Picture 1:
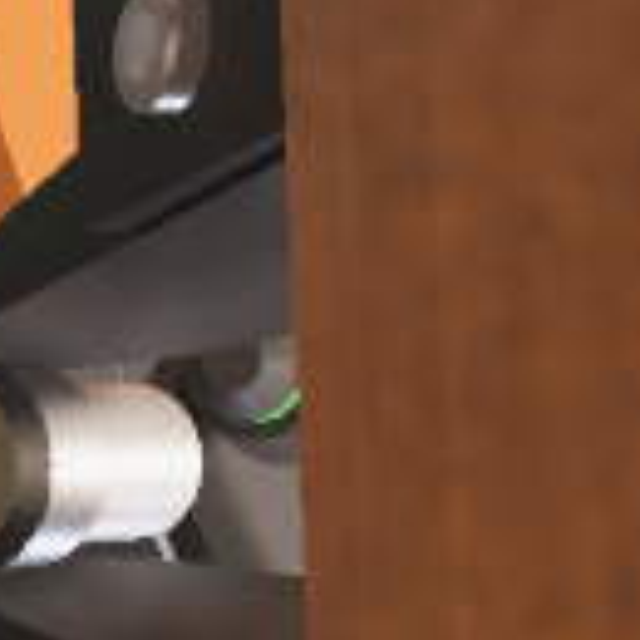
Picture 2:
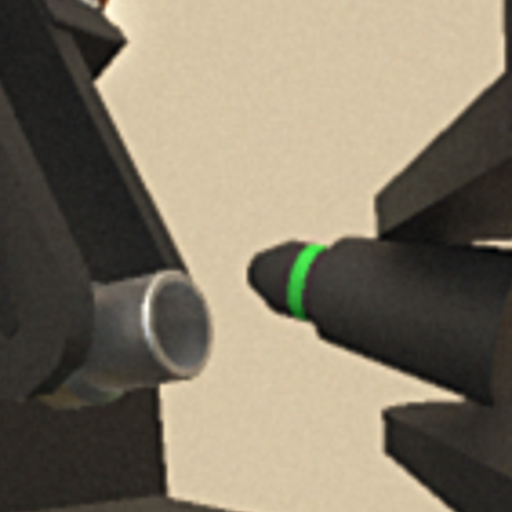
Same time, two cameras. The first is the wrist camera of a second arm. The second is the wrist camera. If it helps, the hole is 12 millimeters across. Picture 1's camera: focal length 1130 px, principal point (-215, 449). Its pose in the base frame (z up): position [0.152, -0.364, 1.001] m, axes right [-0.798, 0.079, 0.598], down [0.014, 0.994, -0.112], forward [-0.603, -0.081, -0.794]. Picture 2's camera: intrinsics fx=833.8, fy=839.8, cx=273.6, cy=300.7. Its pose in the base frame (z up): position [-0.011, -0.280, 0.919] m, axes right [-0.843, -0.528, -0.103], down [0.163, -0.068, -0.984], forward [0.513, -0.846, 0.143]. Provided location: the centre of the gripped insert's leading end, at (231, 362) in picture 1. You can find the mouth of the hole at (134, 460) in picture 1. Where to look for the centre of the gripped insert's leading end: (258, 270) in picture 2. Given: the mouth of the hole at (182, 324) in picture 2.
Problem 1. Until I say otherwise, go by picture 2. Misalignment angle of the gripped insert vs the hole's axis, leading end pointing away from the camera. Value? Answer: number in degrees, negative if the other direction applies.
4
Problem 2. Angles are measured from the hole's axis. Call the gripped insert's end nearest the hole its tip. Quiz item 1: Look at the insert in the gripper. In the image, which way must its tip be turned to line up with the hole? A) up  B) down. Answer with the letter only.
B
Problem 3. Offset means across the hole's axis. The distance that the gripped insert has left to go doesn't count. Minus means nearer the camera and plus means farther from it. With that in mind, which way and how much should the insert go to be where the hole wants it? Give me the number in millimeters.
-10 mm
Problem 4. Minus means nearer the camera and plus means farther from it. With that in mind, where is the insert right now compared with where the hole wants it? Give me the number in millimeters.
+10 mm
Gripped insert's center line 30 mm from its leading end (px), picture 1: (279, 384)
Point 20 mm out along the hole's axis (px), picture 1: (248, 457)
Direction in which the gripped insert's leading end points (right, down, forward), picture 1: [-0.53, -0.02, -0.85]
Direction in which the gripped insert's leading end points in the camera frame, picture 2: [-0.83, -0.21, 0.52]
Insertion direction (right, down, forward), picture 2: [-0.84, 0.17, 0.51]
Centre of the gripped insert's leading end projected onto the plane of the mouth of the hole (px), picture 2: (215, 280)
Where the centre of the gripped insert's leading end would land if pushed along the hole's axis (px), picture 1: (186, 360)
